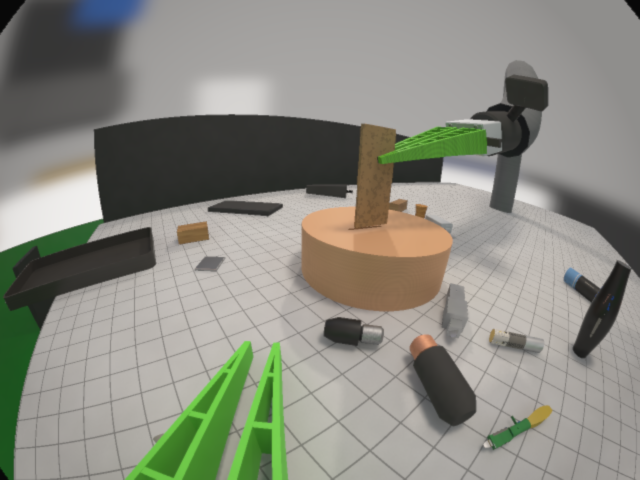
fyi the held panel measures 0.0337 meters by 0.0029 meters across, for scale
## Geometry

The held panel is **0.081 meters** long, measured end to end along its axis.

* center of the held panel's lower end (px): (371, 225)
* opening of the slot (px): (365, 227)
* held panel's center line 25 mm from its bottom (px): (374, 195)
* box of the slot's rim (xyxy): [347, 225, 382, 230]
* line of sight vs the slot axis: 72.5°
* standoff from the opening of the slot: 3.9 mm
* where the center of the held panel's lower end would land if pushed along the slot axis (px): (370, 229)
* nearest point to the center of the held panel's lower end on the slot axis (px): (366, 223)

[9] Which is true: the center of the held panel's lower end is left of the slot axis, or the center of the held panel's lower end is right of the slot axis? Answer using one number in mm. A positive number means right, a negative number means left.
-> +4.5

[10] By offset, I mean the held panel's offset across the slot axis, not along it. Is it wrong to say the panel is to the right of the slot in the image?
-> No

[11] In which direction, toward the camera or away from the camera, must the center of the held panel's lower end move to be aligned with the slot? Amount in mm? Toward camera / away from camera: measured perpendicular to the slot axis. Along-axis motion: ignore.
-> Unclear from this view: somewhere between 6.0 mm toward and 6.0 mm away. A closer look or another angle would help.

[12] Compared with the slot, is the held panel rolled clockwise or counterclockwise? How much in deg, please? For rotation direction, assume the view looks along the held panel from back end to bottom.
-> 4.1° counterclockwise
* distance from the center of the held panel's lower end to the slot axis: 6.3 mm
